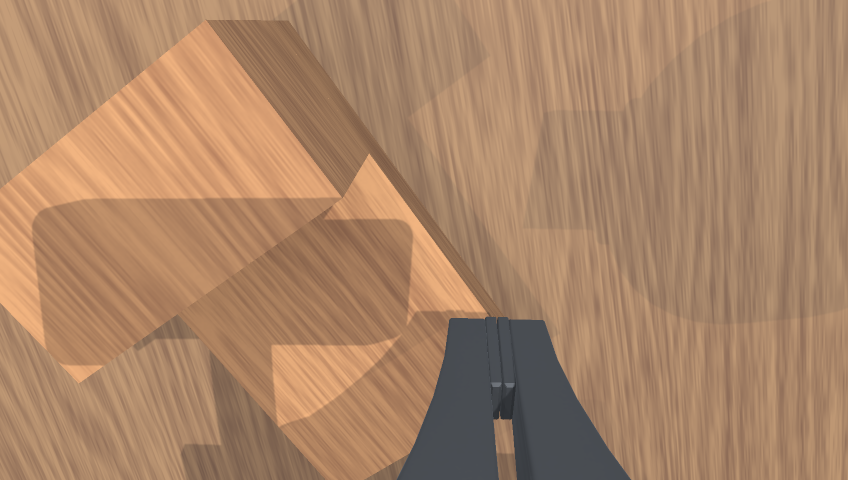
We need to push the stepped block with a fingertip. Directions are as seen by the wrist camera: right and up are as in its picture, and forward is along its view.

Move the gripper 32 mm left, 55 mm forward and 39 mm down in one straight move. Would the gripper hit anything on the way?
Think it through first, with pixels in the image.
Path of the gripper's tip: [495, 333] to [355, 450]
Height above the table: 40 mm to 1 mm
After 46 mm, a finger hits the stepped block at [403, 426].
Answer: Yes

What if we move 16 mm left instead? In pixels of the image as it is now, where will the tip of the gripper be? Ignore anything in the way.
[409, 333]
